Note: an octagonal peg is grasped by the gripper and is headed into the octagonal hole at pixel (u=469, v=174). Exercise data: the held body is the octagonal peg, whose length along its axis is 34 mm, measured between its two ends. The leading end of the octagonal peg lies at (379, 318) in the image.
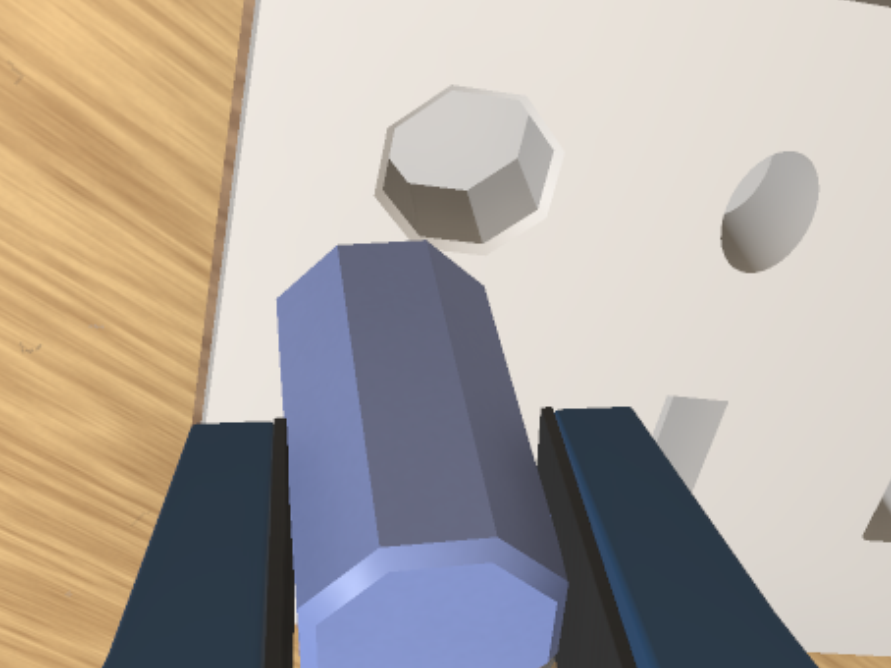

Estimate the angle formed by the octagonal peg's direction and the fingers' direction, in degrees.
10.3
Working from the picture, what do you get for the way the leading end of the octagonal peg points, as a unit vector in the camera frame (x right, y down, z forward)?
[-0.14, -0.61, 0.78]
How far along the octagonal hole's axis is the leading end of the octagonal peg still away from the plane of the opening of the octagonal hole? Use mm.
34 mm
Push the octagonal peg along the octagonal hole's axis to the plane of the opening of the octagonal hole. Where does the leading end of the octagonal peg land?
(356, 151)
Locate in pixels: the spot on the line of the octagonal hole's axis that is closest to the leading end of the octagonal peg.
(521, 341)
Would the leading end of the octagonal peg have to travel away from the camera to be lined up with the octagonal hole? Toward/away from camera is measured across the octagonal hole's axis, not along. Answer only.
yes
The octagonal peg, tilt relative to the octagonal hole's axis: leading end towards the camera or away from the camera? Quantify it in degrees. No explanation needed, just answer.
6.1 degrees towards
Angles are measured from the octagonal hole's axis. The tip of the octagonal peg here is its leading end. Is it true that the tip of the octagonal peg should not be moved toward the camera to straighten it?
Yes
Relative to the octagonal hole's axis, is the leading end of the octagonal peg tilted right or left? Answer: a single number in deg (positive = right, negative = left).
-0.6
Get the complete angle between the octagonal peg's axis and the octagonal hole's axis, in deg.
6.2
